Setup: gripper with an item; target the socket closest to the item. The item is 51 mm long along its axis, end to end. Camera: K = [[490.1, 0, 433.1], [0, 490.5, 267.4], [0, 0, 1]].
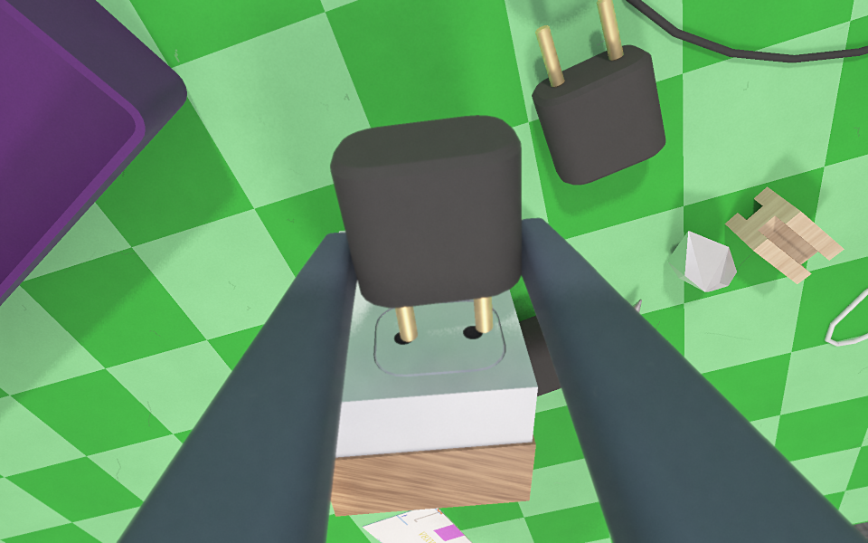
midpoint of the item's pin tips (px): (446, 332)
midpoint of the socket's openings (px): (438, 335)
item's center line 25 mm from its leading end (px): (436, 250)
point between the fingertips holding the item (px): (436, 245)
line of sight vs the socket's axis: 47°
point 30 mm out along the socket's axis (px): (432, 243)
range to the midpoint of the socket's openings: 13.6 cm
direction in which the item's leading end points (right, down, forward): [0.10, 0.81, 0.58]
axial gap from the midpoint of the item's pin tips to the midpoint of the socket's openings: 8.3 mm
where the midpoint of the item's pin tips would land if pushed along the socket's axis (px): (448, 355)
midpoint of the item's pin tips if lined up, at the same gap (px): (437, 312)
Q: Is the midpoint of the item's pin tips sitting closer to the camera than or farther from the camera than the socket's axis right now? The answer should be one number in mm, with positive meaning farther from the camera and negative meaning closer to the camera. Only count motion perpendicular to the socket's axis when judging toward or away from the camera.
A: -8.0
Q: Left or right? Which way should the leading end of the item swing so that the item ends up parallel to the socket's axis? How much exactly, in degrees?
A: 3° left
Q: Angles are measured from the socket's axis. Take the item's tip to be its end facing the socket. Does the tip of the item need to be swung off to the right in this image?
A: No.
